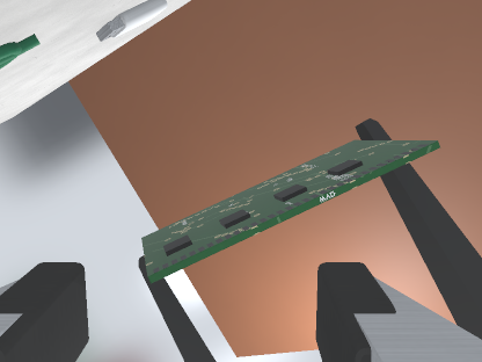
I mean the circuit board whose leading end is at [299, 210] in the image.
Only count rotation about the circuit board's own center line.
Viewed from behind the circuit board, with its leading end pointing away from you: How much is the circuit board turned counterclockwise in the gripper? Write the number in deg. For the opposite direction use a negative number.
6
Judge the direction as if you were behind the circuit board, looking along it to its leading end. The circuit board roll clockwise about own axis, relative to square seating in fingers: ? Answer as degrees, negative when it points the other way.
-6
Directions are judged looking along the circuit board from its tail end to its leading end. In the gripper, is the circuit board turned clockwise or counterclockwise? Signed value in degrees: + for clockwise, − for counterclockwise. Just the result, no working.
-6
